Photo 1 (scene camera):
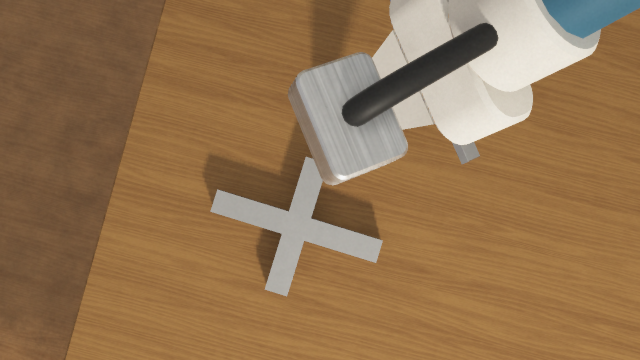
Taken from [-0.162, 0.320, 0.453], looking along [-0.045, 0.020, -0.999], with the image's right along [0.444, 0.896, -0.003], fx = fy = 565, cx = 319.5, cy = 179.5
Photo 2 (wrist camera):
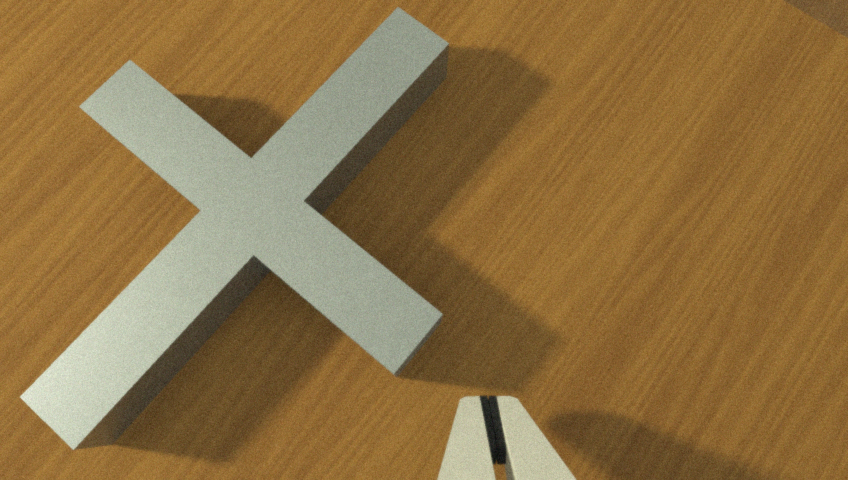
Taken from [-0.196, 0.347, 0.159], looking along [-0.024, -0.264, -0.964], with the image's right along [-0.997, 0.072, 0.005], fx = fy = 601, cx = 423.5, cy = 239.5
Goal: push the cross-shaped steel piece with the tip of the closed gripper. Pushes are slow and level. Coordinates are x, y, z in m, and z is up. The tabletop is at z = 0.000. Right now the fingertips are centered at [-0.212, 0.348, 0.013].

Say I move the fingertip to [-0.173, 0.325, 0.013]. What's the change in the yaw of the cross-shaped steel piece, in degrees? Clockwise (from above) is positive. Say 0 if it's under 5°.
12

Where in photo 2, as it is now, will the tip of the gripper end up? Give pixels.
[319, 319]

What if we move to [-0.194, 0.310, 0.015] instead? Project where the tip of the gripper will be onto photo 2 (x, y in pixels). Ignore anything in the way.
[400, 249]
